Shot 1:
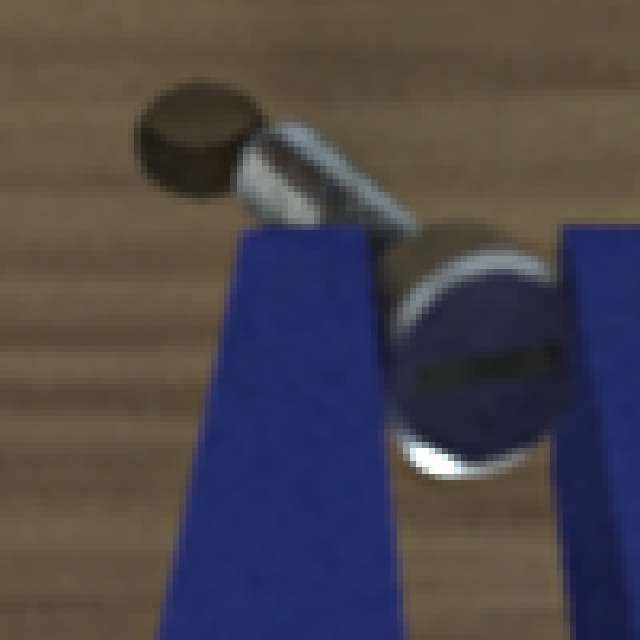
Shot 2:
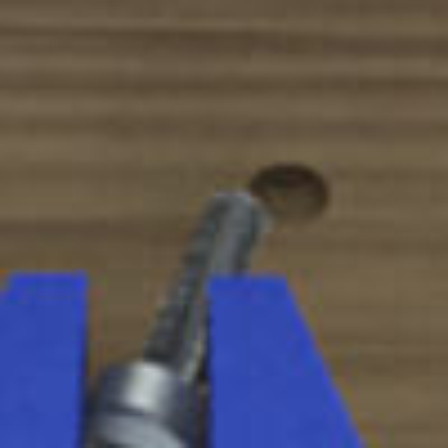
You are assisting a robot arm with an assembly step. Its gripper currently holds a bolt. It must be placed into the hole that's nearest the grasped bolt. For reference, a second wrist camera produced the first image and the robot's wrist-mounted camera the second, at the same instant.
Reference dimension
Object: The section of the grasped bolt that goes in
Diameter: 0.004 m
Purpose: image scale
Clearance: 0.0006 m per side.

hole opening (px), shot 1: [202, 141]
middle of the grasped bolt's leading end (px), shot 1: [282, 171]
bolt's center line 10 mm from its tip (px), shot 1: [390, 273]
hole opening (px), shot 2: [287, 196]
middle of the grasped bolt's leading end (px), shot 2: [239, 211]
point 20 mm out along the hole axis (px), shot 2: [298, 432]
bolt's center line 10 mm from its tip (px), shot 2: [184, 340]
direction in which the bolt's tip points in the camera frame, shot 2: [0.33, -0.60, 0.73]
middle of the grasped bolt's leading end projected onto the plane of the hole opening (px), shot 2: [239, 193]
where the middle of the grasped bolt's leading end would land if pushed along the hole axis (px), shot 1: [280, 145]

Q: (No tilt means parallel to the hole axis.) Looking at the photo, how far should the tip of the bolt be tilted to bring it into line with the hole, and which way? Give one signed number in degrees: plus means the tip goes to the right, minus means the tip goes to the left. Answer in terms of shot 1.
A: 20°

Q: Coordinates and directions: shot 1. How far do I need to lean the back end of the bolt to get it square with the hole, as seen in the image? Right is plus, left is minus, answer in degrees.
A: -20°

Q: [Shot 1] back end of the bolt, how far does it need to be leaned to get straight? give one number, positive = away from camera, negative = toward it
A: +10°

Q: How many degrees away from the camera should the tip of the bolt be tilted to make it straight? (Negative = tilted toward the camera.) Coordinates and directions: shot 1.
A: -10°

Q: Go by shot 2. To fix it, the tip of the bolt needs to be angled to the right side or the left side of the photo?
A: It needs to be angled to the left side.

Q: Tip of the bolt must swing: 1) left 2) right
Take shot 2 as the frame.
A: 1
